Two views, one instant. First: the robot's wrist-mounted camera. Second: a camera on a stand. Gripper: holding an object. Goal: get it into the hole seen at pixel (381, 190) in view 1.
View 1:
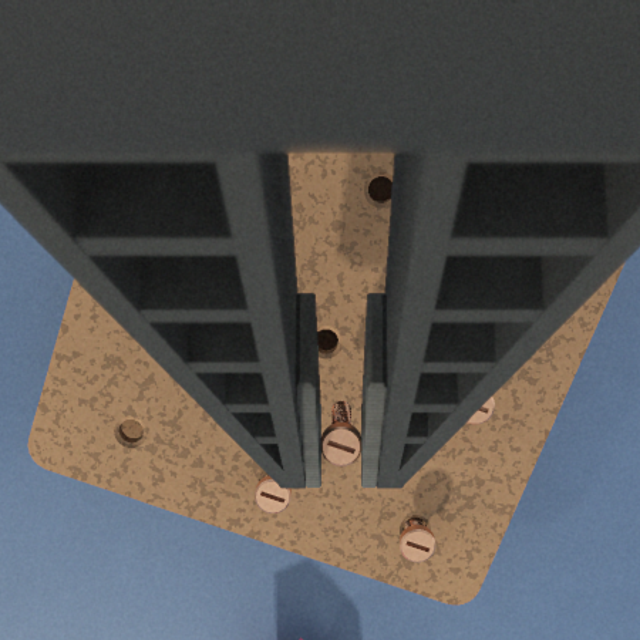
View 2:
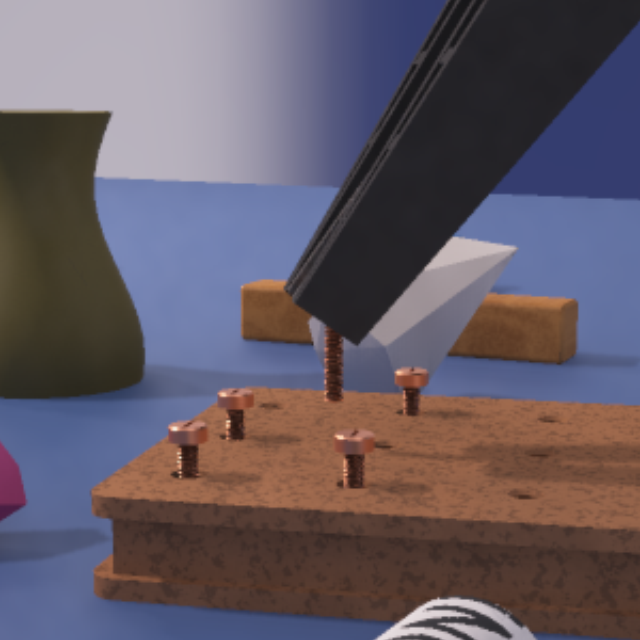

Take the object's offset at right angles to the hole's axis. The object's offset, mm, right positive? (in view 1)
-5.9 mm
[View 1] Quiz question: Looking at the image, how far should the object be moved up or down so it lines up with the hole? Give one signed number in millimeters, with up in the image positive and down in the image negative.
+31.3 mm
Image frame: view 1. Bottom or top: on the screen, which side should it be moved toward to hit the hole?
top
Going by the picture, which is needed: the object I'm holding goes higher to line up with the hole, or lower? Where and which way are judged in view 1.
higher
